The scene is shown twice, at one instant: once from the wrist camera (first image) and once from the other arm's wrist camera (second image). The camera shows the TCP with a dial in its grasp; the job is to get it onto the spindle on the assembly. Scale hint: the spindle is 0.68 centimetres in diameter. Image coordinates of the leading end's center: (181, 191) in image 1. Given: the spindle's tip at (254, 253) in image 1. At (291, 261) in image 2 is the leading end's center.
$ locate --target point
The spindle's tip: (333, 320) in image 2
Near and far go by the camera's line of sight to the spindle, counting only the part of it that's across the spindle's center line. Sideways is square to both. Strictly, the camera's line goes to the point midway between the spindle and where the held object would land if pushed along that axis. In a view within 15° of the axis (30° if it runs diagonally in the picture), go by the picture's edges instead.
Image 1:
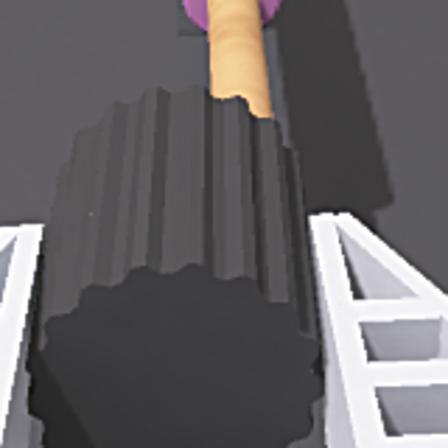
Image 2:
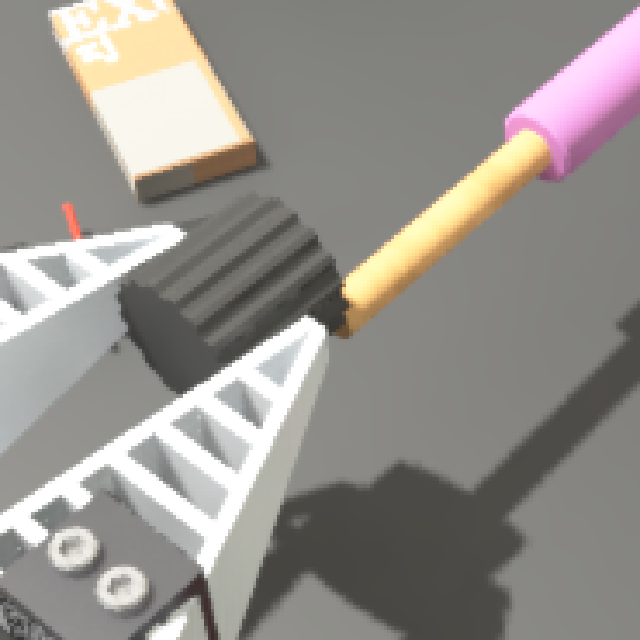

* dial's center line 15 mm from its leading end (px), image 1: (177, 317)
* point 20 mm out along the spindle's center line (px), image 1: (270, 436)
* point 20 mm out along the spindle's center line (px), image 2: (233, 405)
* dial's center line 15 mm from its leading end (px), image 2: (212, 322)
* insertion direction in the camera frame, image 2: [0.64, -0.58, 0.51]
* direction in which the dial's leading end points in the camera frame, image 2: [0.66, -0.56, 0.50]
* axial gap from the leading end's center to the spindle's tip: 0.5 mm
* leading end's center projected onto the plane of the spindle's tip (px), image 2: (293, 259)
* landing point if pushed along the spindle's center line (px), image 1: (181, 187)
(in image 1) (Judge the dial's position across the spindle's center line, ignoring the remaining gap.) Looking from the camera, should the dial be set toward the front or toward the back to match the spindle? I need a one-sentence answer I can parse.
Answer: It should be set toward the back.
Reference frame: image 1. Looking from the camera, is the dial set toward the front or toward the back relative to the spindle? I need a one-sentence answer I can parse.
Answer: It is set toward the front.
